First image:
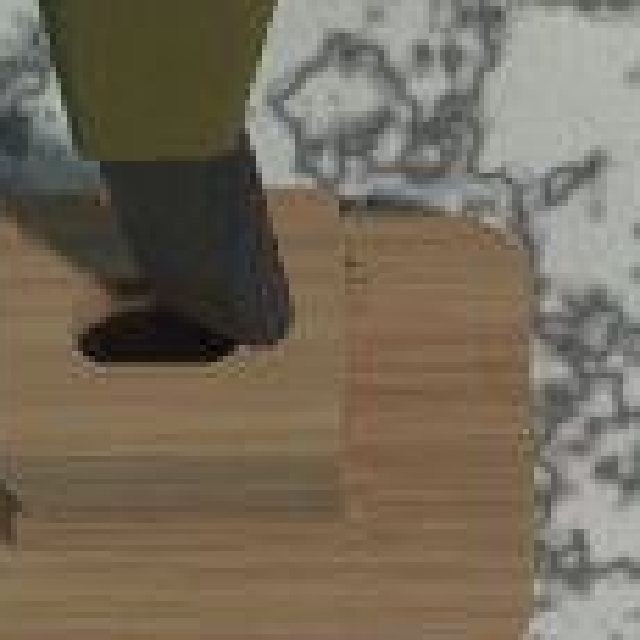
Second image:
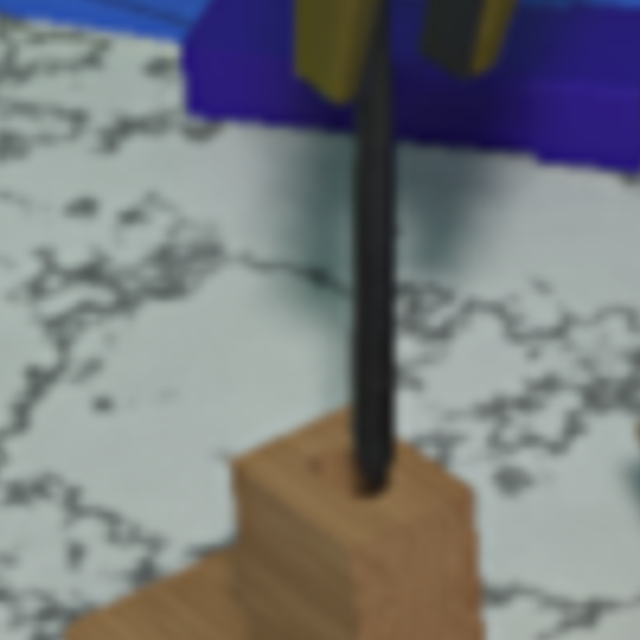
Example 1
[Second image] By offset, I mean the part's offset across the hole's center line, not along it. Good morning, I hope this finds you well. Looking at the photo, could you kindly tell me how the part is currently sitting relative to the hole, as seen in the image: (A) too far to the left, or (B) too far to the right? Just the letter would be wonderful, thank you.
B

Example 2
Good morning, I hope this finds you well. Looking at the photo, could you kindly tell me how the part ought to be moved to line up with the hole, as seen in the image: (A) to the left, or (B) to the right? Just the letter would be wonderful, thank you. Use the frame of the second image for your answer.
A

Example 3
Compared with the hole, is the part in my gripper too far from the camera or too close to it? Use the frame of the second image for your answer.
It's too close to the camera.

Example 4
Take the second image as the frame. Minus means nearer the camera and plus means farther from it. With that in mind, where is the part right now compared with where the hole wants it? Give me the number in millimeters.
-4.3 mm

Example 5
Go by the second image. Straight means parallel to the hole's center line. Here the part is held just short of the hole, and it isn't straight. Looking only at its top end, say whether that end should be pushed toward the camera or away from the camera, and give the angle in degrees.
Toward the camera, 7°

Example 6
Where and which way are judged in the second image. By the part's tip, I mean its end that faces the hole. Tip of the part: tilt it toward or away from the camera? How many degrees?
Away, 7°

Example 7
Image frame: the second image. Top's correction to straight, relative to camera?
7° toward the camera.

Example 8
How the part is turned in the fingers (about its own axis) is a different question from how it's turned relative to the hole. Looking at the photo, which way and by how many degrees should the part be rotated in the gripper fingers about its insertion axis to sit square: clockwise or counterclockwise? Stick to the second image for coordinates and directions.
counterclockwise, 32°

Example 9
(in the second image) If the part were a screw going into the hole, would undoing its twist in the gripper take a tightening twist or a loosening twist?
It would take a loosening twist of 32 degrees.

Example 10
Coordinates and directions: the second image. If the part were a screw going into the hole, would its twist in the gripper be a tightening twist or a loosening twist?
It would be a tightening twist of 32 degrees.

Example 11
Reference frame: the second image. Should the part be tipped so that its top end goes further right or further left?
left

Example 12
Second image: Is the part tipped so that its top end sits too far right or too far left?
right

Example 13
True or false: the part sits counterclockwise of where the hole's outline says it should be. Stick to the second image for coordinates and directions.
False.

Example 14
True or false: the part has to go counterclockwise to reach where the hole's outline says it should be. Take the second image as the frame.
True.

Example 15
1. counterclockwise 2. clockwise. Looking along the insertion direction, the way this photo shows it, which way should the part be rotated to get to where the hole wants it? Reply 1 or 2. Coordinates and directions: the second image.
1
